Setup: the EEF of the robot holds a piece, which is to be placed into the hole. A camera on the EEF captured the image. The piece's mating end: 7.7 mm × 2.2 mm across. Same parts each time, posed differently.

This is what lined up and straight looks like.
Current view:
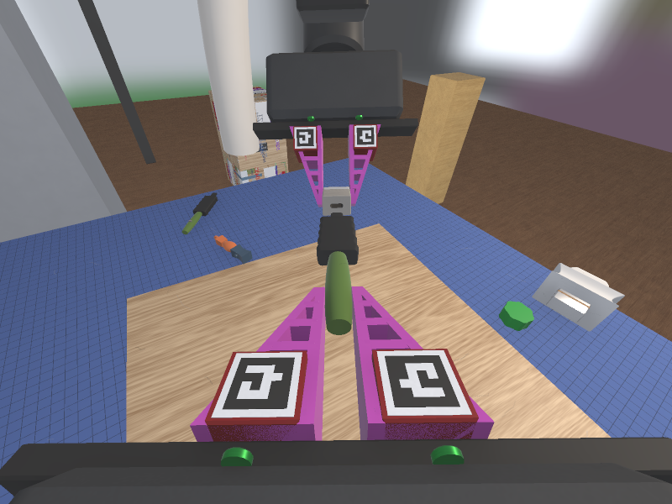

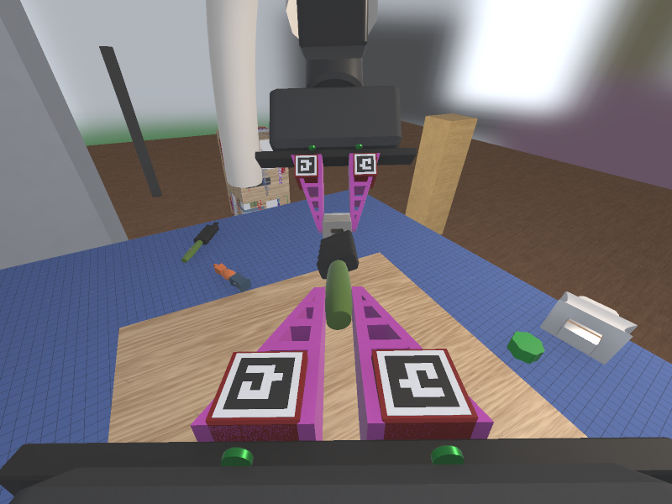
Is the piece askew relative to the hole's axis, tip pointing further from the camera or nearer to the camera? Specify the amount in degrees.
Further, 3 degrees
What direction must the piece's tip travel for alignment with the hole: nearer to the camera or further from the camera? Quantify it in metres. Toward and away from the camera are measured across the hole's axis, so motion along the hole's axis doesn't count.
0.000 m
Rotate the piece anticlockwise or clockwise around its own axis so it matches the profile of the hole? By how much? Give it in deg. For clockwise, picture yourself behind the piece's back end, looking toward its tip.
Clockwise, 18 degrees
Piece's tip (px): (337, 234)
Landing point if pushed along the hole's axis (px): (337, 231)
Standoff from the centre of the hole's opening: 0.007 m

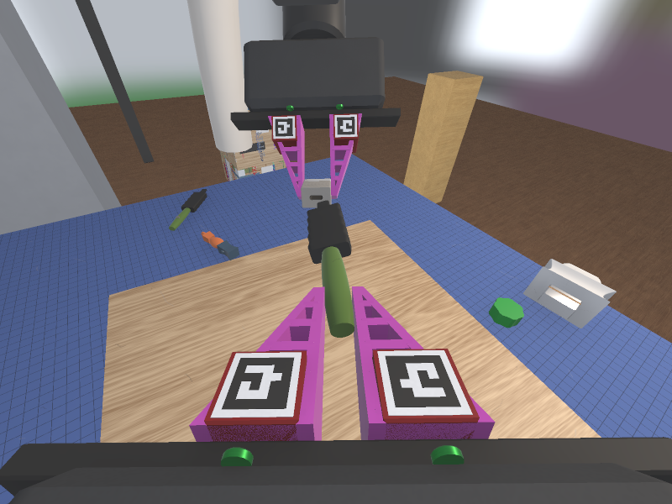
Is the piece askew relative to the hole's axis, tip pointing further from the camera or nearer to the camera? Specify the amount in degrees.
Nearer, 4 degrees
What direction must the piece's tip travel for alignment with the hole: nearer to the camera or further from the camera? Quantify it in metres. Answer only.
Further, 0.002 m
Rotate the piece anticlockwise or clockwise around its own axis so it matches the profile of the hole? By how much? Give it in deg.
Clockwise, 12 degrees
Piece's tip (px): (322, 202)
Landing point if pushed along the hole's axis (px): (323, 196)
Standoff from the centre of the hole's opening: 0.014 m

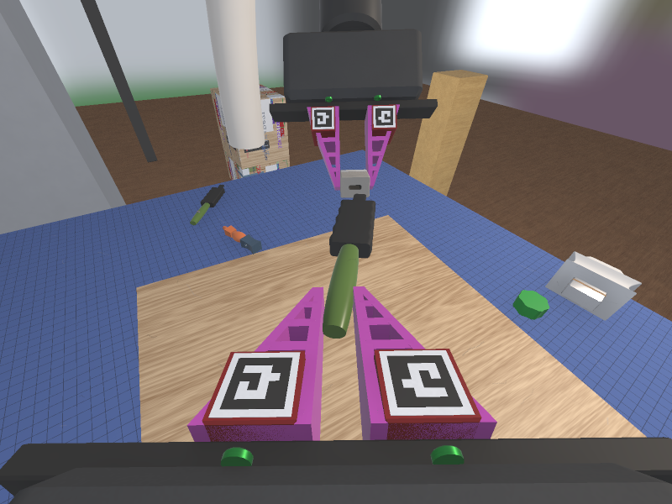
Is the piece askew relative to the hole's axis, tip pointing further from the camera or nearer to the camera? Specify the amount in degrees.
Nearer, 5 degrees
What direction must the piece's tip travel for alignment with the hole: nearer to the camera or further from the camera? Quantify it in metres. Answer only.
0.000 m
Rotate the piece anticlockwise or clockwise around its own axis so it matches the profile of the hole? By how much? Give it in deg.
0 degrees
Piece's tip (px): (360, 195)
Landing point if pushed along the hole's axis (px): (357, 186)
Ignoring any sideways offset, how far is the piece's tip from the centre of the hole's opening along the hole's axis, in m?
Hard to tell from this far: probably 0.016 to 0.037 m. A closer look would help.

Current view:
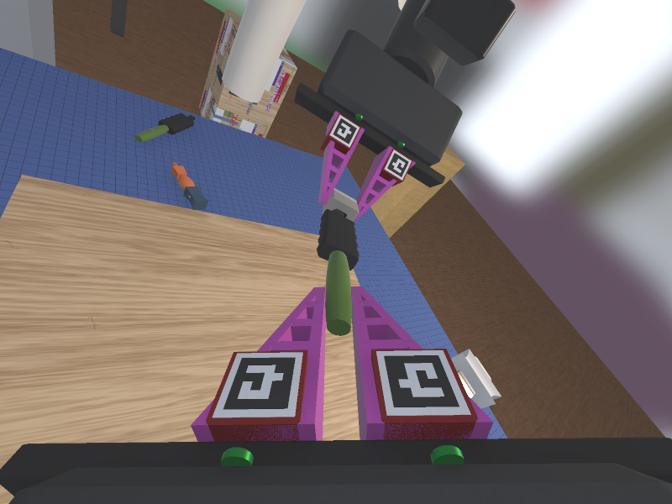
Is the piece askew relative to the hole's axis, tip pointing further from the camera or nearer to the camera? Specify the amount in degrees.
Nearer, 1 degree
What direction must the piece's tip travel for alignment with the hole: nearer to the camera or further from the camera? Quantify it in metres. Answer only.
Further, 0.001 m
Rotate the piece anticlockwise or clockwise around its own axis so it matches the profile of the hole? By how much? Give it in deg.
Clockwise, 2 degrees
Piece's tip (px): (337, 212)
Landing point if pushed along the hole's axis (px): (337, 211)
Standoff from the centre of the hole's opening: 0.001 m

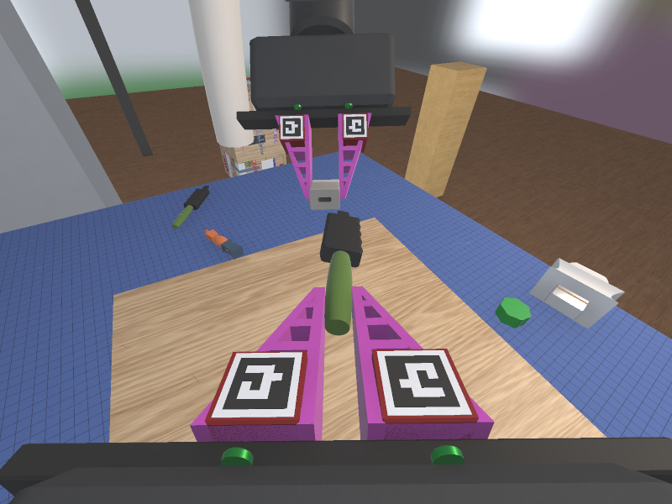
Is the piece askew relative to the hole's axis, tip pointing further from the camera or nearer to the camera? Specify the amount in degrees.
Further, 1 degree
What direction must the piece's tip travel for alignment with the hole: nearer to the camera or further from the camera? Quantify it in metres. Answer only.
Nearer, 0.005 m
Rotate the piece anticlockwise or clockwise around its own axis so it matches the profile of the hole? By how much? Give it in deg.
Anticlockwise, 12 degrees
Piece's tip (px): (343, 212)
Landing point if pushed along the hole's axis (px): (342, 207)
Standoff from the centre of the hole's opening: 0.009 m
